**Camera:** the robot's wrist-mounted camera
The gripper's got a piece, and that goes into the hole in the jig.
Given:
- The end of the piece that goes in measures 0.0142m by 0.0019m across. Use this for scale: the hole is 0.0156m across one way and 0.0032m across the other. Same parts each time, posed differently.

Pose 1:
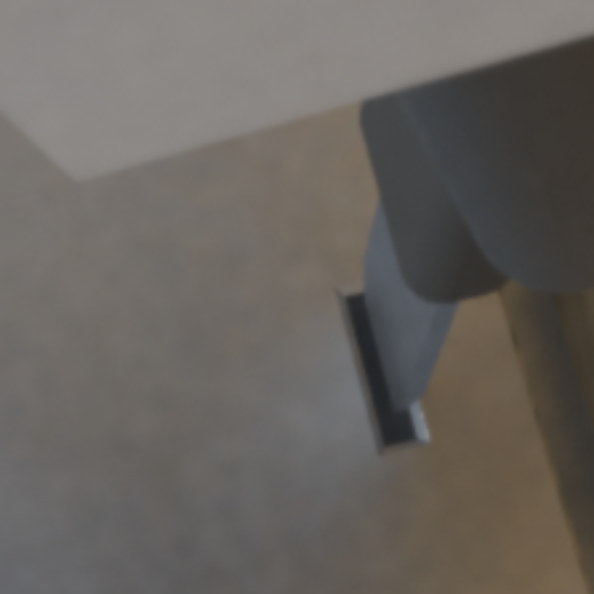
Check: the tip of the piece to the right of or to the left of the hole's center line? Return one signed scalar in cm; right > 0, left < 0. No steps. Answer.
0.00

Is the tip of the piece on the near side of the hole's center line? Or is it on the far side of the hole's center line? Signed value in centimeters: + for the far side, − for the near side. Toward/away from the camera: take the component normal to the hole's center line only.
0.00

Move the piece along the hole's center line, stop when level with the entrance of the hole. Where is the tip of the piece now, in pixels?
[381, 363]

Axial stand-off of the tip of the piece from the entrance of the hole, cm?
0.25 cm

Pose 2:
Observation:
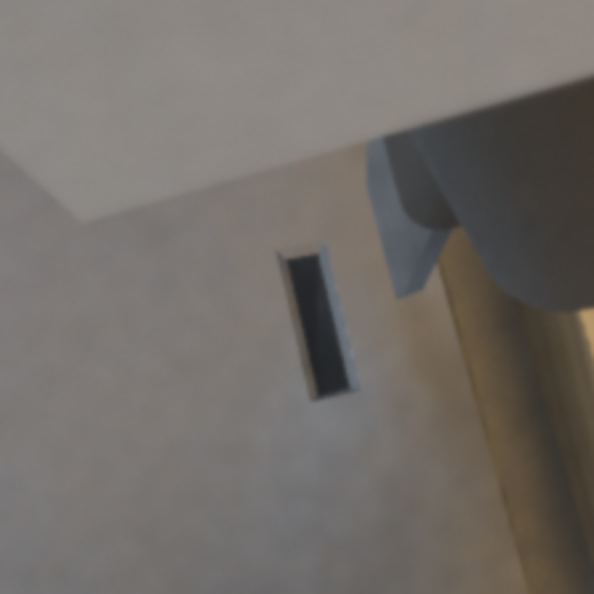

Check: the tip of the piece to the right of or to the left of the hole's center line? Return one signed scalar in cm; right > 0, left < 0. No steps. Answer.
0.61

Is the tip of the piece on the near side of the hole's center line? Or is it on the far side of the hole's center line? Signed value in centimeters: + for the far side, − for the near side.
0.34

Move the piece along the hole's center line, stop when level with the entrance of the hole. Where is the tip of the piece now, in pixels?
[382, 289]

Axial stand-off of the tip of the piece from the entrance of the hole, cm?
0.94 cm

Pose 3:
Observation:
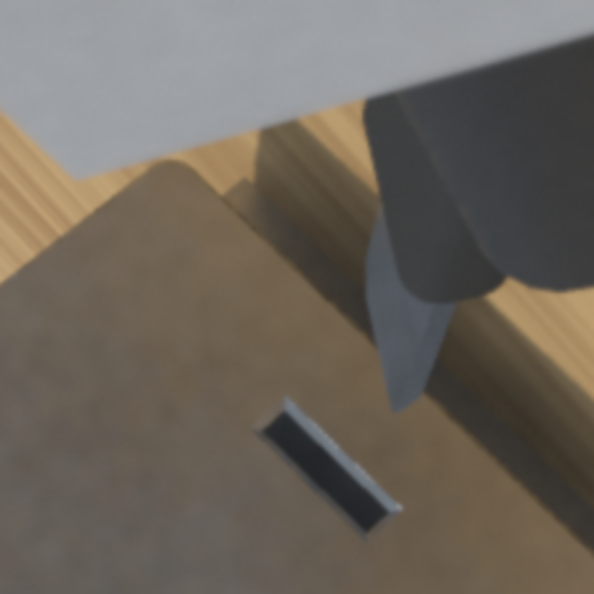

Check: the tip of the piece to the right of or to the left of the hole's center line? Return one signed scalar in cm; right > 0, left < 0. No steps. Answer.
0.22

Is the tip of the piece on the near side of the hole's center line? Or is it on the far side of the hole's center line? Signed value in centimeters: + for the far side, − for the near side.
0.43

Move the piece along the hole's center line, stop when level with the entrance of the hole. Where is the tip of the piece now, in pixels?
[358, 435]

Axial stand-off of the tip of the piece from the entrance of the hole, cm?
2.55 cm

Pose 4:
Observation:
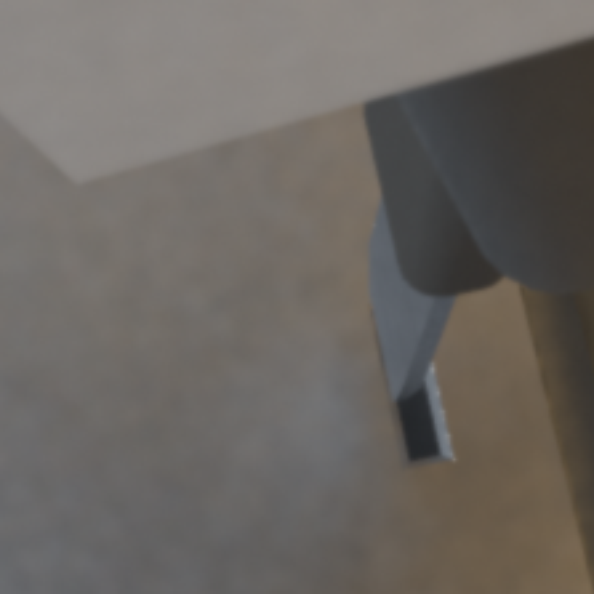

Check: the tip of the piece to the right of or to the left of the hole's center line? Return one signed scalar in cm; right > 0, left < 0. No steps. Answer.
-0.33

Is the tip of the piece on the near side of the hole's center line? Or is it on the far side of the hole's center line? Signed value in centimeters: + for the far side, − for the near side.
0.00

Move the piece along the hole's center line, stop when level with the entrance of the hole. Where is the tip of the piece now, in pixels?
[377, 370]

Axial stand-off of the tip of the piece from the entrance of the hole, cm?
0.77 cm

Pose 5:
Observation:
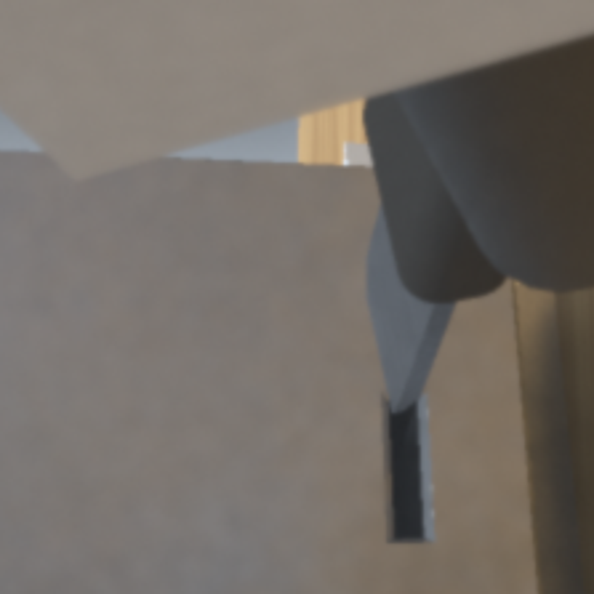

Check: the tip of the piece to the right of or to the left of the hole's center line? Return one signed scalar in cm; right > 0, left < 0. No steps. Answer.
-0.60

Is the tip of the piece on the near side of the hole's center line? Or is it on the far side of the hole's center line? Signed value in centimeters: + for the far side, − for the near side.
-0.27

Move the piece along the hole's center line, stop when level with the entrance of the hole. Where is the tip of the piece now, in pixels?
[344, 469]

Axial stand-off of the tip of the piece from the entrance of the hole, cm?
2.47 cm

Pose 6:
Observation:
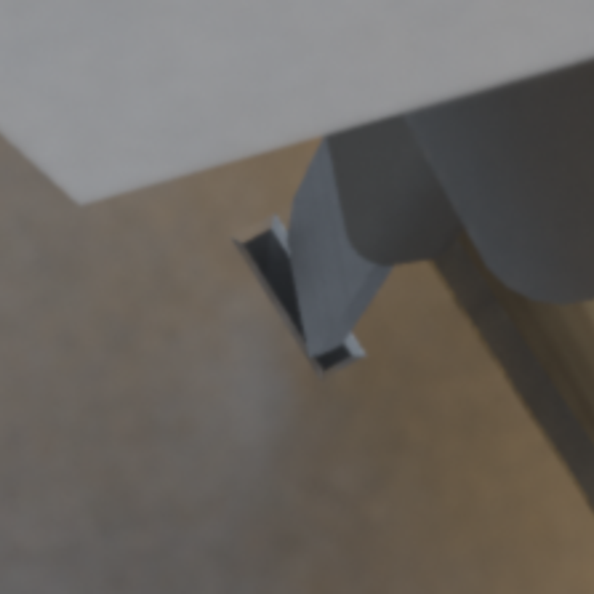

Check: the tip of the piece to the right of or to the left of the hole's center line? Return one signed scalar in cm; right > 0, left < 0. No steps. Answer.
0.05

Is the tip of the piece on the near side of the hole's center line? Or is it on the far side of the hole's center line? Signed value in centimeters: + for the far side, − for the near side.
-0.28

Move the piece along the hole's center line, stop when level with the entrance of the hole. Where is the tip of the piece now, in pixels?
[297, 323]

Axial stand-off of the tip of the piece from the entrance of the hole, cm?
0.72 cm

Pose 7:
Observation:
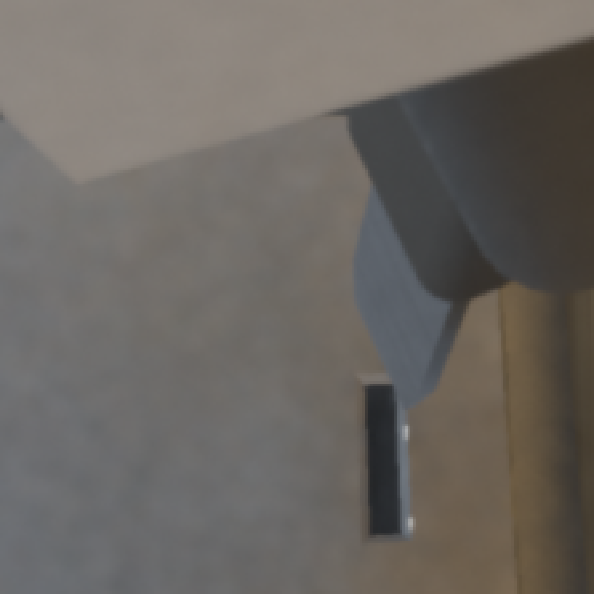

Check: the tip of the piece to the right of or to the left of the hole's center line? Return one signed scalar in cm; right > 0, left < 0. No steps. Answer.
-0.23

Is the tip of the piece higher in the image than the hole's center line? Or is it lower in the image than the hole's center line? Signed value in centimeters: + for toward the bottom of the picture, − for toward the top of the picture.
-0.51

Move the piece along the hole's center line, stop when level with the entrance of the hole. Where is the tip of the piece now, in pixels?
[365, 404]

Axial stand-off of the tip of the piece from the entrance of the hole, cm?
Can't tell exactly when looking along the axis: roughly 0.20 to 2.30 cm. A side view would settle it.

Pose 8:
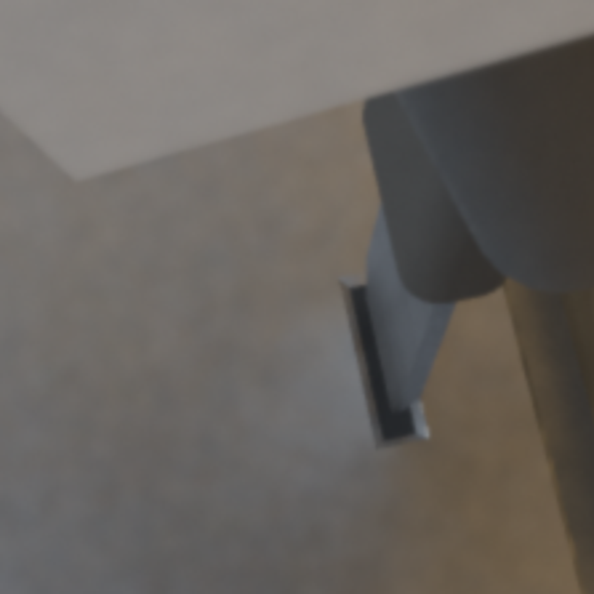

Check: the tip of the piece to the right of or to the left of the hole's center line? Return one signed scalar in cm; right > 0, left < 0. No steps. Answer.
0.00

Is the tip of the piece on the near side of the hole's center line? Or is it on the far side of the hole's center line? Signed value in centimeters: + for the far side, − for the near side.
0.00

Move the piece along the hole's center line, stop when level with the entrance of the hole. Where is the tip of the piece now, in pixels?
[383, 356]

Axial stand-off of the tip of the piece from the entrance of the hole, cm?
0.07 cm
